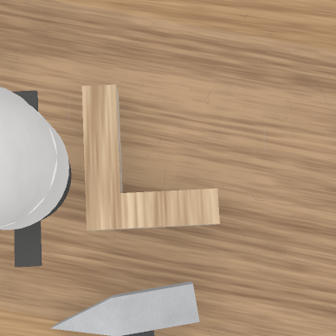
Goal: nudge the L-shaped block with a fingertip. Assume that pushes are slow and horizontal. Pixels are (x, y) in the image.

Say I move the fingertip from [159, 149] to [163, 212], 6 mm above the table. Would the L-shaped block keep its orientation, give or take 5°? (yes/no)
no
